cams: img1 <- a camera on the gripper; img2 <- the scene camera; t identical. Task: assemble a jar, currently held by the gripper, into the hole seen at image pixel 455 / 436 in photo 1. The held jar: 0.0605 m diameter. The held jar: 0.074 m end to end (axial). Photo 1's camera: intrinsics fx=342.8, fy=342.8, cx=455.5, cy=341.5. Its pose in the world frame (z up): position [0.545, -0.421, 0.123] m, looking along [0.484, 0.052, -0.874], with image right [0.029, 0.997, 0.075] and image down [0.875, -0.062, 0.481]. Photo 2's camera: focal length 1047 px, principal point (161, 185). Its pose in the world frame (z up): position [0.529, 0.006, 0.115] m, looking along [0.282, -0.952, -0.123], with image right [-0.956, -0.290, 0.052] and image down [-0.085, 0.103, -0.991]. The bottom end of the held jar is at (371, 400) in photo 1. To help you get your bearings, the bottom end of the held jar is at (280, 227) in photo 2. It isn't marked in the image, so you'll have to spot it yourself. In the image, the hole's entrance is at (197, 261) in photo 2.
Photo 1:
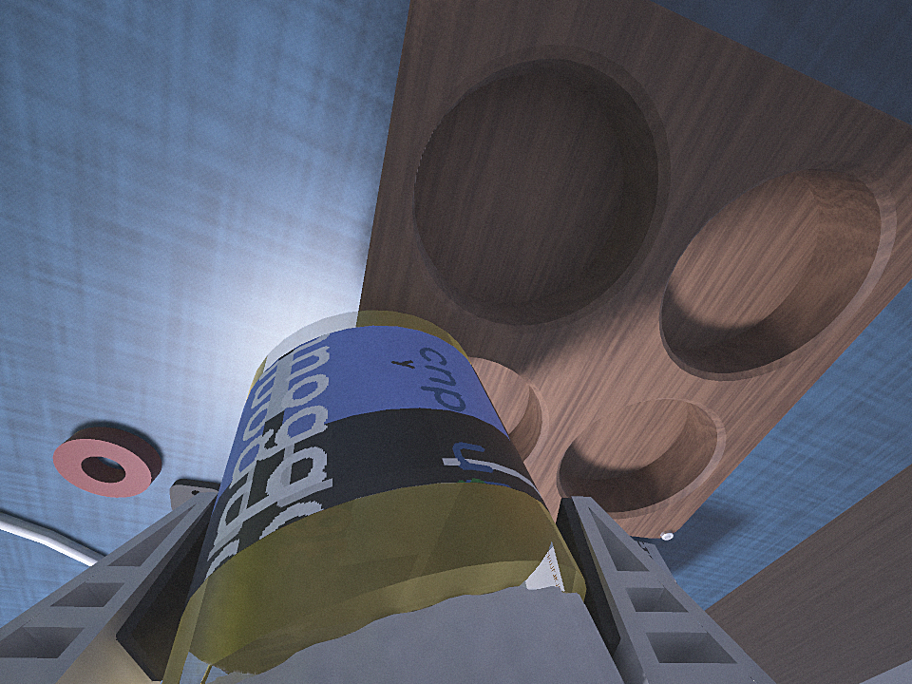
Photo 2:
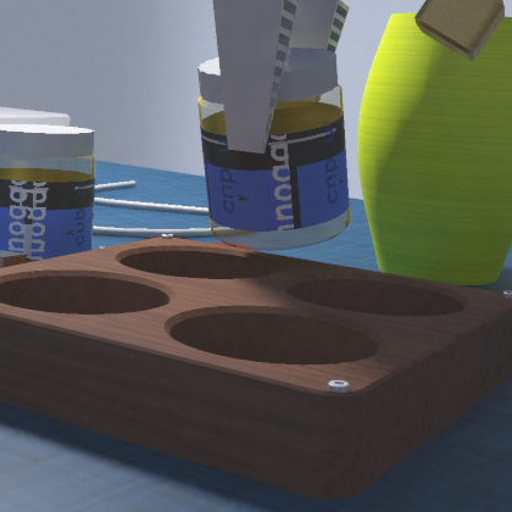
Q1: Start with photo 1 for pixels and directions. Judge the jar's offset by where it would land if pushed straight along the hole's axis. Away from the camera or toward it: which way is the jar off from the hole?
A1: toward
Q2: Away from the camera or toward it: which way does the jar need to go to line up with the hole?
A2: away
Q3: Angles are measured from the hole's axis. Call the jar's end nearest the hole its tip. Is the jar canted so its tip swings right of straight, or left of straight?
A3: Left
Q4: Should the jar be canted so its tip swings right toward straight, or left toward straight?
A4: Right
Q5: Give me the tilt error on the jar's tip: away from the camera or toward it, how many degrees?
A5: Toward the camera, 5°
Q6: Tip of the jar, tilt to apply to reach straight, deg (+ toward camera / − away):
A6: -5°
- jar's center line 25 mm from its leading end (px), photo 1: (380, 474)
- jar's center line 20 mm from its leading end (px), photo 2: (276, 183)
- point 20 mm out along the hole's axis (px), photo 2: (200, 214)
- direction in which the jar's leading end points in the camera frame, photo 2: [0.11, 0.95, 0.28]
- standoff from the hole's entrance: 13.8 mm
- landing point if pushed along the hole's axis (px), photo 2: (278, 258)
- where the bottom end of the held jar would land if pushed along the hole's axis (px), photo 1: (377, 373)
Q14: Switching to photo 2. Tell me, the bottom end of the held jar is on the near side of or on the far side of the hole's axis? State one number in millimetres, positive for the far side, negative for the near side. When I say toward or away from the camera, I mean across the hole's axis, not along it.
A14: 17.5
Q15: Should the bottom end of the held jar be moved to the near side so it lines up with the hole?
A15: yes
